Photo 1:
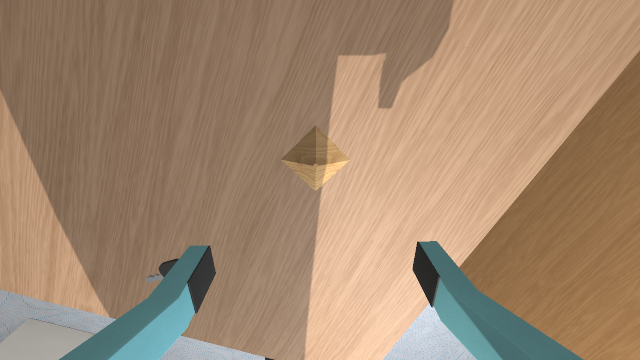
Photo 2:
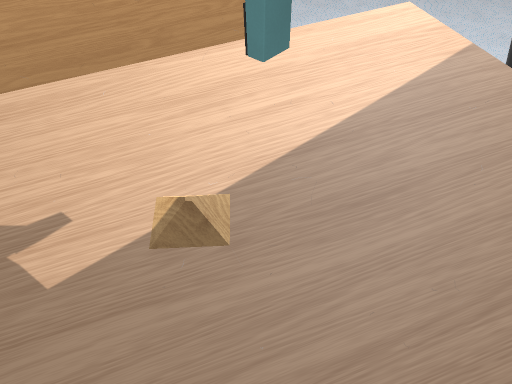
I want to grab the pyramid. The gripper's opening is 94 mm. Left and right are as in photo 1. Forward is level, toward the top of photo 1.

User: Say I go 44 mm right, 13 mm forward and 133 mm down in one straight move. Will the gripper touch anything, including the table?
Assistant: Yes
